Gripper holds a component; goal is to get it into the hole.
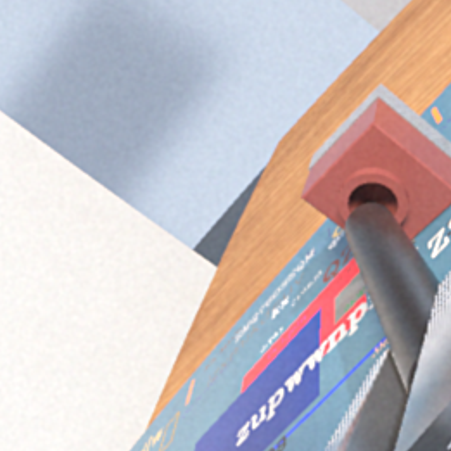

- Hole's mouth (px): [372, 204]
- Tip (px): [370, 228]
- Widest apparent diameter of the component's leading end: 52 px
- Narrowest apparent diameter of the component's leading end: 49 px
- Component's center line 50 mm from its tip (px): [395, 275]
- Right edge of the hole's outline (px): [397, 208]
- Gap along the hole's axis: 1.8 cm
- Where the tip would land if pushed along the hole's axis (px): [374, 202]
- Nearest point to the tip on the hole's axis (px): [368, 230]
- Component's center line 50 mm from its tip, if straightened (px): [356, 319]
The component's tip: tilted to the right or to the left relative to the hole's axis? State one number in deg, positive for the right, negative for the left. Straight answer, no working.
-10
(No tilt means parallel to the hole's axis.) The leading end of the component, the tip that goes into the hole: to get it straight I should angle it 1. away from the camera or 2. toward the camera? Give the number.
2
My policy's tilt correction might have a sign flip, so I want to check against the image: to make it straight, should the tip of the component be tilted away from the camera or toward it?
The tip should be tilted toward the camera.
